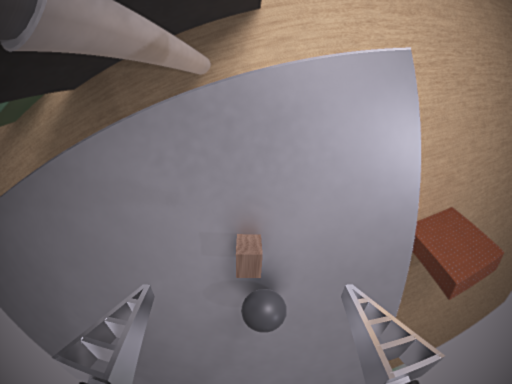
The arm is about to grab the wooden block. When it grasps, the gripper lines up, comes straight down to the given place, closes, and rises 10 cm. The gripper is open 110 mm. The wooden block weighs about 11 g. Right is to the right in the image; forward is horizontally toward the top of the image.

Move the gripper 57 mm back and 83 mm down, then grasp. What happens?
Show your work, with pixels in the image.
Open fingertips: (192, 265) and (303, 265)
Their height above the table: 13 mm
Way in: clear.
The fingers overlap it by 16 mm from their tips.
Width at the pads: 22 mm
Once gripped, the pads press on it head-on.
Weight: about 11 g
Center of mass: (248, 256), 14 mm horizontally from the middle of where it's gripped
The pads can hold that.
Answer: It's held firmly, and lifts cleanly.
